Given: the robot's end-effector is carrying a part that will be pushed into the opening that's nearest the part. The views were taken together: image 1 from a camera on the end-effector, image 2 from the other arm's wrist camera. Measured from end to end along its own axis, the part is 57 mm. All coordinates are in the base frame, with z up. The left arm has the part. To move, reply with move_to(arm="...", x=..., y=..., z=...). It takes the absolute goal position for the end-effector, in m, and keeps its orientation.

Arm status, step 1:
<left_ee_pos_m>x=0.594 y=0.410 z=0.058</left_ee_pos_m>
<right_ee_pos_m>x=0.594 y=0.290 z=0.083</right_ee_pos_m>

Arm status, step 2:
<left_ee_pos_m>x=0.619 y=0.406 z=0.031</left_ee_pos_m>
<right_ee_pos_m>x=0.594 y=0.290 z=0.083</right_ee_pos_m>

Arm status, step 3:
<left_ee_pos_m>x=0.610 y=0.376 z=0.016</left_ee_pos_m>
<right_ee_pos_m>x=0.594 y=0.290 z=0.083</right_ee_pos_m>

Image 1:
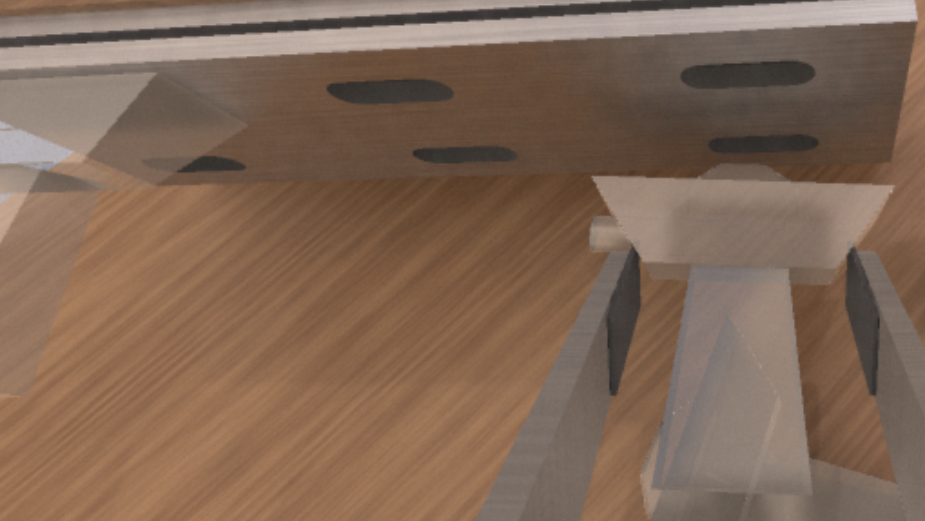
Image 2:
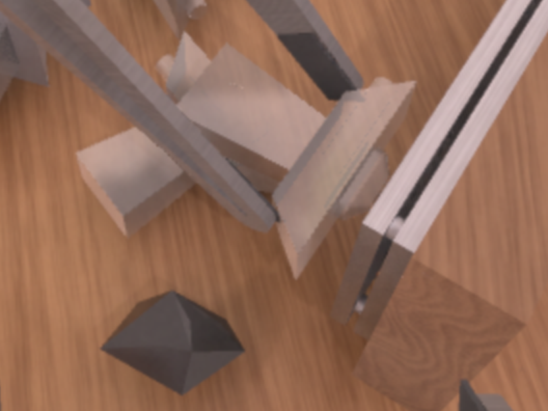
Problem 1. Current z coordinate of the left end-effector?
0.016 m
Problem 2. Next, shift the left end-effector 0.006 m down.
move_to(arm="left", x=0.610, y=0.376, z=0.010)
